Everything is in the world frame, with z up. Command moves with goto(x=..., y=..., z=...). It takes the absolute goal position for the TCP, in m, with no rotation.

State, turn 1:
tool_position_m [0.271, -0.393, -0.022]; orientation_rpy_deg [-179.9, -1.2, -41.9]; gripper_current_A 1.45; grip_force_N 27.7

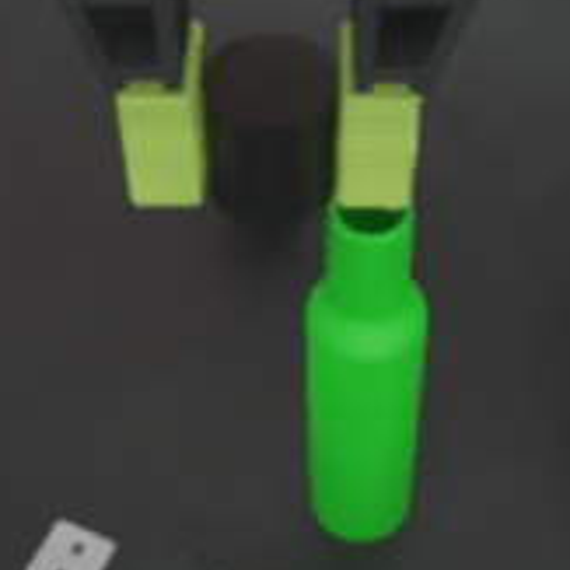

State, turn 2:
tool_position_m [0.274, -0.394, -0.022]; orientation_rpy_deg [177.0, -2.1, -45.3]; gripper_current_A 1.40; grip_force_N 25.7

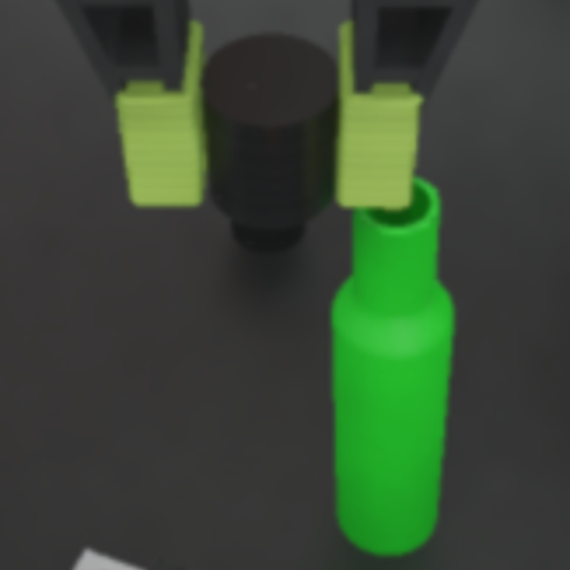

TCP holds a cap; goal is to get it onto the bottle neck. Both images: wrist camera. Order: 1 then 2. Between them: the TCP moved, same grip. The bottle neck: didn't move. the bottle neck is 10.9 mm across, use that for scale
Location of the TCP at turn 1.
[0.271, -0.393, -0.022]

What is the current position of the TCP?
[0.274, -0.394, -0.022]
